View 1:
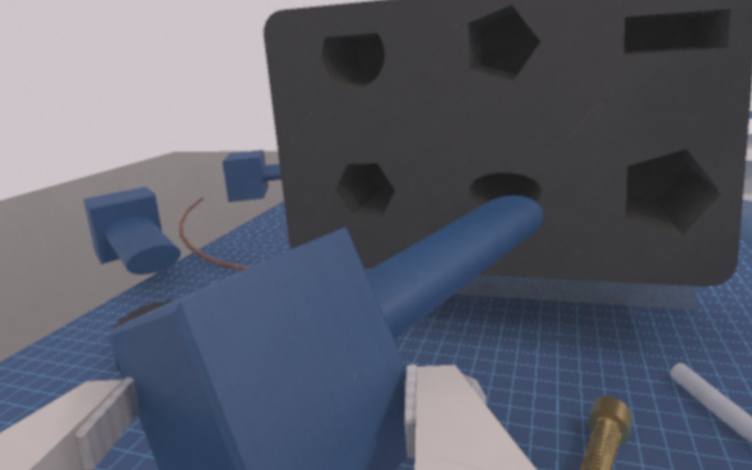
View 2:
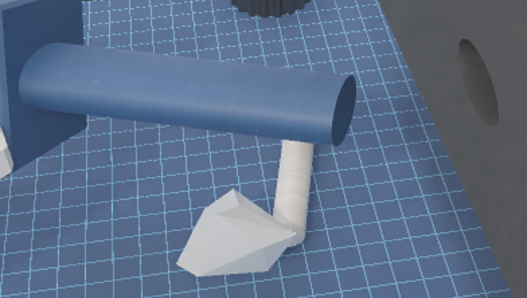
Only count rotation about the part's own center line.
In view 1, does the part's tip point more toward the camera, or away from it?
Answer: away

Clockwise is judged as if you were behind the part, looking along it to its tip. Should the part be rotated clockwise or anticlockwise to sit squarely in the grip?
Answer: clockwise

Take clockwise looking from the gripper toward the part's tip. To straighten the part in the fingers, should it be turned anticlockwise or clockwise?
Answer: clockwise
